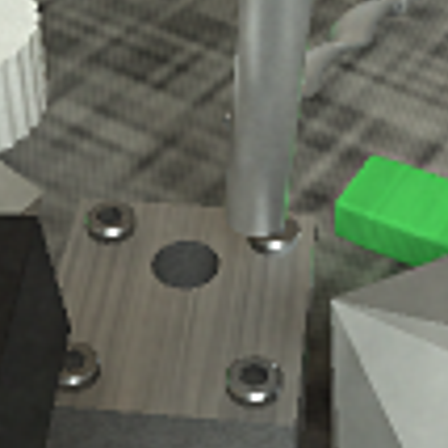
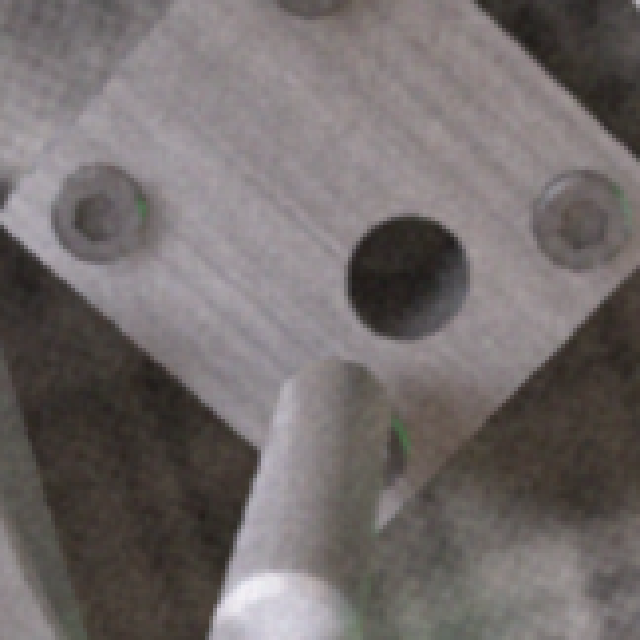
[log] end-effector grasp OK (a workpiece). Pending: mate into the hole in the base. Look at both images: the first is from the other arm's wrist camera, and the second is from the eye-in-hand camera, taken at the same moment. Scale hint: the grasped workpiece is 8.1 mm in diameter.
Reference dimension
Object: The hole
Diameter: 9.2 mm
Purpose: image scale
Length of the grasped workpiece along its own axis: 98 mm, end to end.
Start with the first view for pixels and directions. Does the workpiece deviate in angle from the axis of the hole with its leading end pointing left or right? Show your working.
Leading end at (254, 218)
30 mm back along its center line: (273, 31)
If it were straight, that would be at (255, 23)
The difference has a component of 17.2 px right
At about 8.78 px/mm, that's 17.2 / 8.78 = 2.0 mm
Its rear end leans asin(2.0 / 30) = 4° that way, so its leading end points left
Final answer: left

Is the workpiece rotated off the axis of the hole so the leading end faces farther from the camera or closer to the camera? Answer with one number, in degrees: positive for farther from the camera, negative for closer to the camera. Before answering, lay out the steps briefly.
Leading end at (254, 218)
30 mm back along its center line: (273, 31)
If it were straight, that would be at (255, 23)
The difference has a component of 7.1 px closer to the camera
At about 4.93 px/mm, that's 7.1 / 4.93 = 1.4 mm
Its rear end leans asin(1.4 / 30) = 3° that way, so its leading end points farther from the camera
Final answer: 3
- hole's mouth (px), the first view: (185, 264)
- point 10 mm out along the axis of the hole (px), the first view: (182, 208)
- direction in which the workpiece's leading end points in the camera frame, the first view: [-0.12, 0.70, 0.71]
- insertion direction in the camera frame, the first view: [-0.05, 0.73, 0.68]
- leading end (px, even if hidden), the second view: (335, 410)
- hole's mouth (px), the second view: (407, 279)
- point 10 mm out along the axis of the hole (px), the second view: (414, 309)
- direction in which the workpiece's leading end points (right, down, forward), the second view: [0.15, -0.44, 0.89]
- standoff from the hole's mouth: 7.9 mm
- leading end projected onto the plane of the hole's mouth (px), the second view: (333, 382)
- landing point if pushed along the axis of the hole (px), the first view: (254, 262)
